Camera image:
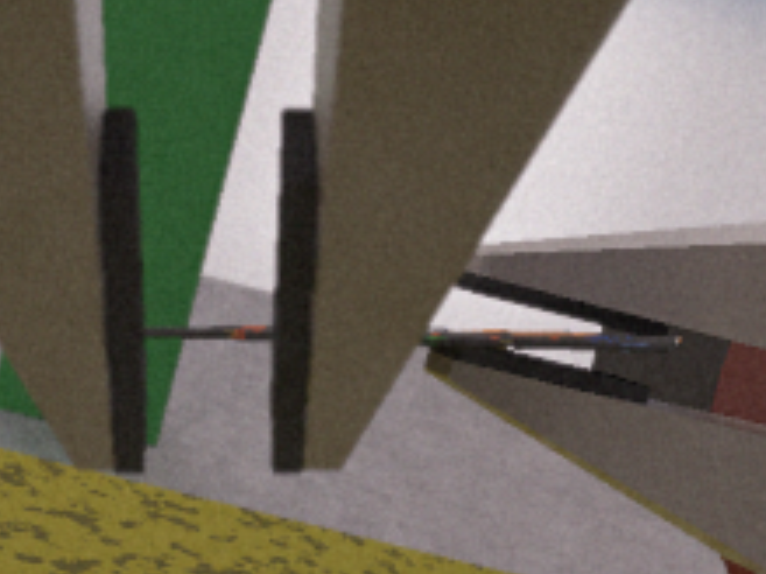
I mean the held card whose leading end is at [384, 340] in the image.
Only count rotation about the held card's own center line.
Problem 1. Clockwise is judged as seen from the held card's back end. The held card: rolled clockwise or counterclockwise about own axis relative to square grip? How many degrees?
clockwise, 14 degrees
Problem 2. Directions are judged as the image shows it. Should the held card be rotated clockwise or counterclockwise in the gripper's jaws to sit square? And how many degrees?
clockwise, 14 degrees
